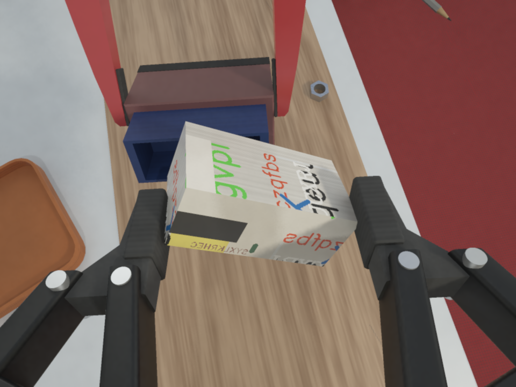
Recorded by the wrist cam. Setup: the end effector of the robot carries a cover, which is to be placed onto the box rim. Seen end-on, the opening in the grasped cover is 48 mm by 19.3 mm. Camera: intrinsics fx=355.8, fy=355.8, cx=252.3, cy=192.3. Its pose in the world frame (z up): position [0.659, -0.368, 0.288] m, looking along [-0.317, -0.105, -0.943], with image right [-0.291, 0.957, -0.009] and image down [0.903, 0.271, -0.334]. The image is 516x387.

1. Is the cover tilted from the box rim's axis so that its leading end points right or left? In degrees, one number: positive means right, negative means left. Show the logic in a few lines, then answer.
Leading end at [251, 167]
20 mm back along its center line: [260, 211]
If it were straight, that would be at [252, 212]
The difference has a component of 7.7 px right
At about 3.45 px/mm, that's 7.7 / 3.45 = 2.2 mm
Its rear end leans asin(2.2 / 20) = 6° that way, so its leading end points left
So: -6
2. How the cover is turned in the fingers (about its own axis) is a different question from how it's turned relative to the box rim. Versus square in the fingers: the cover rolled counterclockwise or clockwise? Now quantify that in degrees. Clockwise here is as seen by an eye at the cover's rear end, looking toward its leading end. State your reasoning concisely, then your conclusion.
Across its leading end, its midline runs from [175, 149] to [315, 182]
Square in the fingers, that would run from [175, 177] to [325, 157]
So it's rolled about 26° clockwise
So: 26° clockwise
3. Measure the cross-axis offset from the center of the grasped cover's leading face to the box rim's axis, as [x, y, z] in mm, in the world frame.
[5.7, -16.4, -0.3]
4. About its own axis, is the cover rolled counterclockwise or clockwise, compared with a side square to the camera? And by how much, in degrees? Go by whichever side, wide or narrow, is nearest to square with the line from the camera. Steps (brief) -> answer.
Across its leading end, its midline runs from [175, 149] to [315, 182]
Square to the camera, that would run from [177, 183] to [325, 151]
So it's rolled about 32° clockwise
So: 32° clockwise
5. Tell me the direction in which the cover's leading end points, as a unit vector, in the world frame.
[-0.80, -0.40, -0.44]
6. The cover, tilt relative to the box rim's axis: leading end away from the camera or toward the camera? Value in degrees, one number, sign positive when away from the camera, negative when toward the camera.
1
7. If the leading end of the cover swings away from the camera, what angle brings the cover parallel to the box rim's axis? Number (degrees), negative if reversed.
-1
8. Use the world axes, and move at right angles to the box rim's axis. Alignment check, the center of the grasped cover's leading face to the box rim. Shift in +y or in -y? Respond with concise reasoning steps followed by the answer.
Move right ≈ -17.2 mm, along [-0.28, 0.96, -0.10]
Move away from the camera ≈ 2.2 mm, along [0.45, 0.04, -0.89]
y: -17.2 × 0.96 + 2.2 × 0.04 = -16.4 mm
So: -y
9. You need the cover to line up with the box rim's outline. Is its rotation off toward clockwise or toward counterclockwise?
It's off toward clockwise.
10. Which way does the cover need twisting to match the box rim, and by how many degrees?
Counterclockwise, 26°
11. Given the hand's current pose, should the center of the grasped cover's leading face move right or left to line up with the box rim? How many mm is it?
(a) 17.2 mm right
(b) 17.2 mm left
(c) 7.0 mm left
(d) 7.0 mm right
b
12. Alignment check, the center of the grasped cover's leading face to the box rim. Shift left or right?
Left
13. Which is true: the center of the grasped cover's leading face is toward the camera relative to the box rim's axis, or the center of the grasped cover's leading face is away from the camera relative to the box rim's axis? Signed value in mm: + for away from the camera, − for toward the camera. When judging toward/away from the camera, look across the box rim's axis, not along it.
-2.2
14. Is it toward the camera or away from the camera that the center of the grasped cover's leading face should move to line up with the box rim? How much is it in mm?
2.2 mm away
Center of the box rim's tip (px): [199, 159]
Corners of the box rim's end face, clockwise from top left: [122, 141], [268, 132], [269, 175], [138, 183]
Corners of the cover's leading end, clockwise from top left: [185, 120], [331, 159], [301, 203], [167, 175]
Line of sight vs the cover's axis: 40°
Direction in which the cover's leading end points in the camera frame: [-0.14, -0.69, 0.71]
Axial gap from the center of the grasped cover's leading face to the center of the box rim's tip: 5.6 mm
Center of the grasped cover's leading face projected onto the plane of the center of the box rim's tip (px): [250, 156]
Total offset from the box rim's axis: 17.4 mm
